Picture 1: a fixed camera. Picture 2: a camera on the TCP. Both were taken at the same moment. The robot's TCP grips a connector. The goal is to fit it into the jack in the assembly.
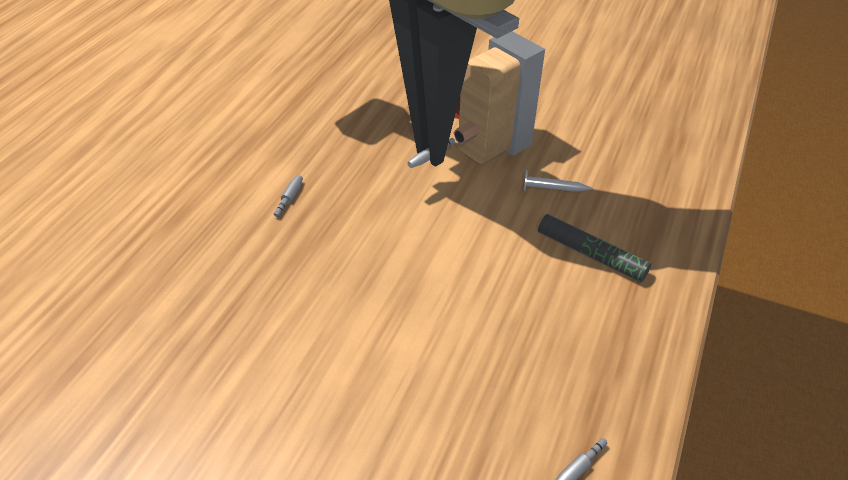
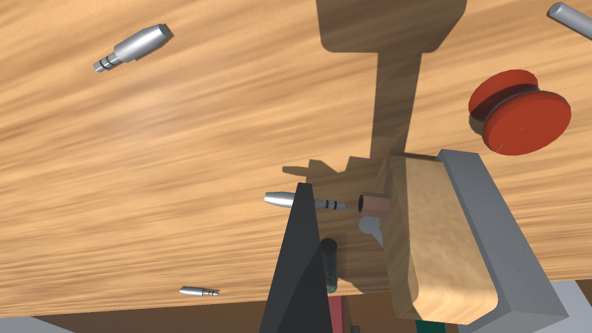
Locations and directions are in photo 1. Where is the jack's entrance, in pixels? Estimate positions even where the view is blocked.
(459, 136)
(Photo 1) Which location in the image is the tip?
(453, 140)
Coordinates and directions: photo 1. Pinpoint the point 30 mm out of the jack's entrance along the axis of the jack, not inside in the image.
(421, 157)
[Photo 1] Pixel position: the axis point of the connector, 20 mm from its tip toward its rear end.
(428, 154)
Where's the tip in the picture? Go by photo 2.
(345, 206)
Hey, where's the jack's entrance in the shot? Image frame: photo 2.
(360, 203)
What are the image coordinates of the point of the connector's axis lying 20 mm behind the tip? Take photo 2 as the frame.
(299, 201)
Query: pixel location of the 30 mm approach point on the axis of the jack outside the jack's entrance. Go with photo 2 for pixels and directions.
(290, 195)
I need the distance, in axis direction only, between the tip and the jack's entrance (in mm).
6.1
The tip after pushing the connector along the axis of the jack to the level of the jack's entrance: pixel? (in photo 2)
(360, 208)
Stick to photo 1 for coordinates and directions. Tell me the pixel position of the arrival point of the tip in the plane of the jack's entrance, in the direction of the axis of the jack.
(461, 135)
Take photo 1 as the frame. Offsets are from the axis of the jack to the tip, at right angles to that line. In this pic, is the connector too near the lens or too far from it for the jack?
Too near
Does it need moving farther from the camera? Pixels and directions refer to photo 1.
Yes.
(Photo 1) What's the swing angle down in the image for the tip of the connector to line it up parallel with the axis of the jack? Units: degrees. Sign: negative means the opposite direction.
0
